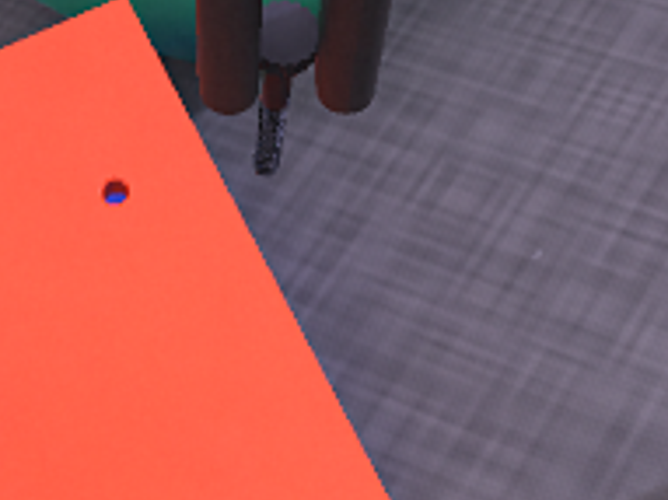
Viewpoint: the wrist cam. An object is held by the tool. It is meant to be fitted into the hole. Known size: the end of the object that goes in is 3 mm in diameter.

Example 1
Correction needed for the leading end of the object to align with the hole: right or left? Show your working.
Tip at (265, 165), hole at (114, 191)
Gap along the axis ≈ 44.5 mm
Pushed straight in, it lands at (264, 313)
Its miss has a component of 136.3 px right
Scale that way ≈ 7.0 px/mm
Offset = 136.3 / 7.0 = 19.5 mm
Answer: left
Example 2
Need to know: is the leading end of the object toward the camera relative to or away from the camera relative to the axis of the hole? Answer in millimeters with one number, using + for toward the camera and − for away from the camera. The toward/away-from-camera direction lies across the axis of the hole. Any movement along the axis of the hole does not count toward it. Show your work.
Tip at (265, 165), hole at (114, 191)
Gap along the axis ≈ 44.5 mm
Pushed straight in, it lands at (264, 313)
Its miss has a component of 137.2 px toward the camera
Scale that way ≈ 6.48 px/mm
Offset = 137.2 / 6.48 = 21.2 mm
Answer: 21.2
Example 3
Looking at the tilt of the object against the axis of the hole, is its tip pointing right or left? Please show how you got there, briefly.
Tip at (265, 165)
20 mm back along its center line: (279, 70)
If it were straight, that would be at (266, 72)
The difference has a component of 12.5 px right
At about 9.94 px/mm, that's 12.5 / 9.94 = 1.3 mm
Its back end leans asin(1.3 / 20) = 4° that way, so its tip points left
Answer: left
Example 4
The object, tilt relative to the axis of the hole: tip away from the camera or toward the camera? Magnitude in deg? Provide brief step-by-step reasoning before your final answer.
If it were straight, the object would be seen about 27° from end-on
It's seen about 28° from end-on
Its back end leans 28 - 27 = 1° away from the camera, so its tip points toward the camera
Answer: toward, 1 deg
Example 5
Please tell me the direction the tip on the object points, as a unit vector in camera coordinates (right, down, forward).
[-0.05, 0.25, 0.97]
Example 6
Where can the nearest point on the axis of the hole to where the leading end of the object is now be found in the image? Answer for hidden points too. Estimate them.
(79, 17)
